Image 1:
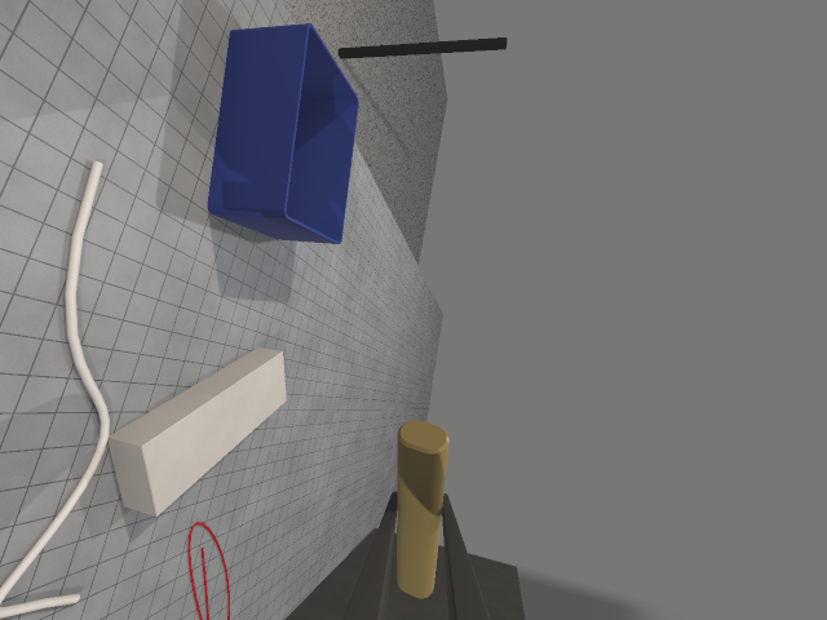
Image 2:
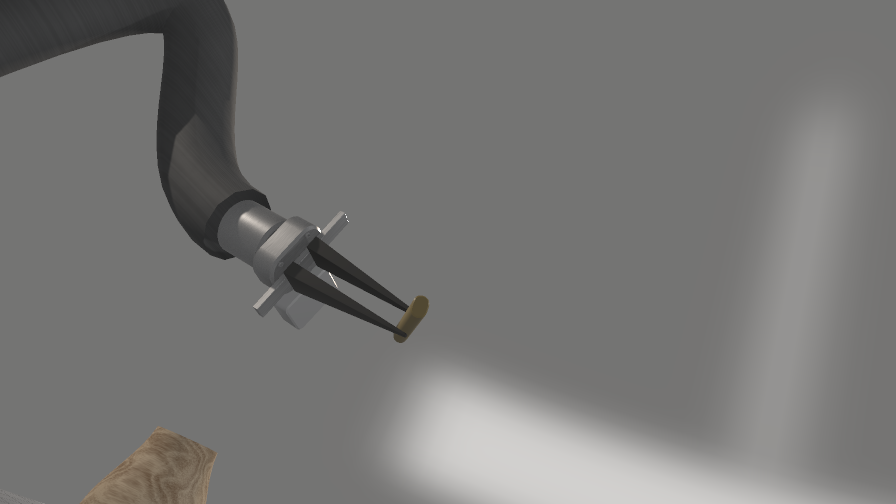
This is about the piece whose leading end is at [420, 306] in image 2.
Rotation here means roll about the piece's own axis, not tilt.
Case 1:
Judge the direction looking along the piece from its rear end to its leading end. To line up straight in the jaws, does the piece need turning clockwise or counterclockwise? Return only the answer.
counterclockwise
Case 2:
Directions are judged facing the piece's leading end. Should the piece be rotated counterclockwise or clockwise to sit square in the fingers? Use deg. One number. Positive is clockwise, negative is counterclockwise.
18
